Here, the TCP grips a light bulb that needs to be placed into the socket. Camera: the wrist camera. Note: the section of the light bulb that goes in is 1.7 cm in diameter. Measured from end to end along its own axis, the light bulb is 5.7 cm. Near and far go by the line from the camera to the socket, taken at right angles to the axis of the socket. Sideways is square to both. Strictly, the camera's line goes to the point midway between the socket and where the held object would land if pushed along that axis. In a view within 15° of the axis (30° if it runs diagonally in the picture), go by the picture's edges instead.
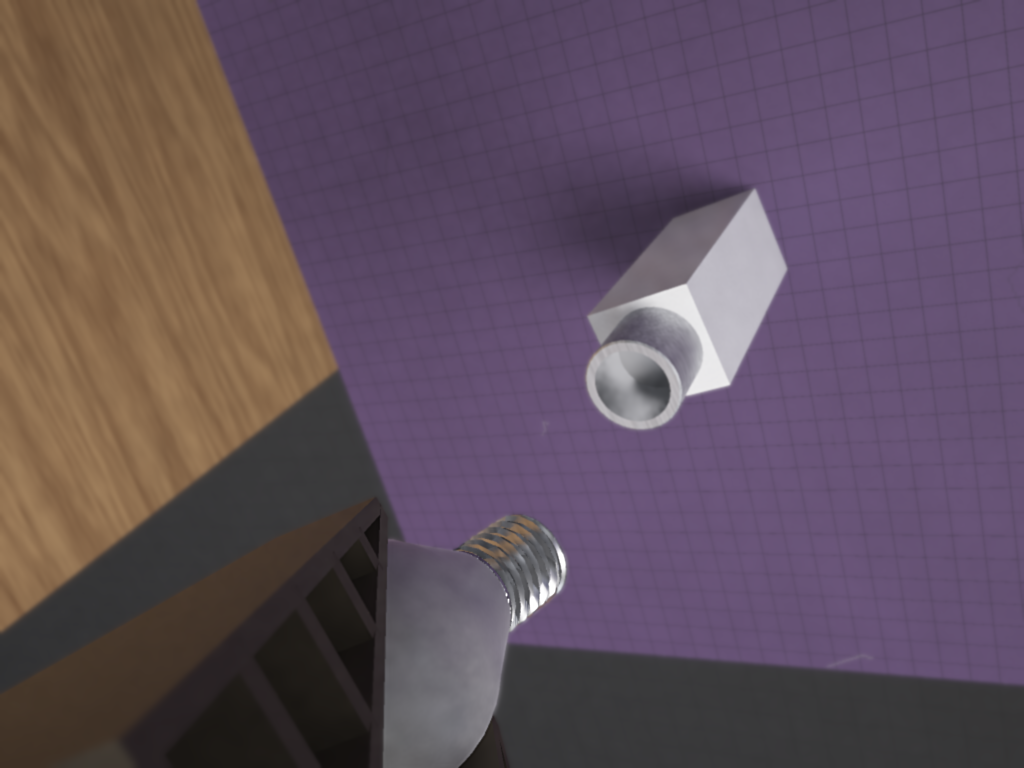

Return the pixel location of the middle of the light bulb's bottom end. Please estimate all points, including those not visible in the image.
[530, 555]
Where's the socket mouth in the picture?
[632, 386]
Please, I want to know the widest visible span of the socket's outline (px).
80
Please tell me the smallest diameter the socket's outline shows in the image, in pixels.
66
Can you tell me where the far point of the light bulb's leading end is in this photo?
[513, 580]
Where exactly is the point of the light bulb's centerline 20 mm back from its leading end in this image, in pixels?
[458, 607]
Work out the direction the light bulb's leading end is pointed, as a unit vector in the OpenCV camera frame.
[0.61, -0.28, 0.74]
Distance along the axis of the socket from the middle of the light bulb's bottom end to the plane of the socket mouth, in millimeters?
57.3 mm
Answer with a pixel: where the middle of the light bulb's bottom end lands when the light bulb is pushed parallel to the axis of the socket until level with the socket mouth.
[630, 404]
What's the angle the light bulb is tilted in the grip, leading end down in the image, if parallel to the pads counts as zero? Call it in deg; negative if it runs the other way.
12
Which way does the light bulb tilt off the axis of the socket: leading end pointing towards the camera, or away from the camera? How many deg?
1° away
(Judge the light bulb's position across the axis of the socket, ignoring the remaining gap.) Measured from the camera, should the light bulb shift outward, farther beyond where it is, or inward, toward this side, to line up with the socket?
Inward
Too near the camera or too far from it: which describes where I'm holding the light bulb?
Too far from it.
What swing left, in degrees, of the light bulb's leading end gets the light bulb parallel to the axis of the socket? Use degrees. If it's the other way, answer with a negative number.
15
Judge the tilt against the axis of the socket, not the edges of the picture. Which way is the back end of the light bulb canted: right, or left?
It's canted left.
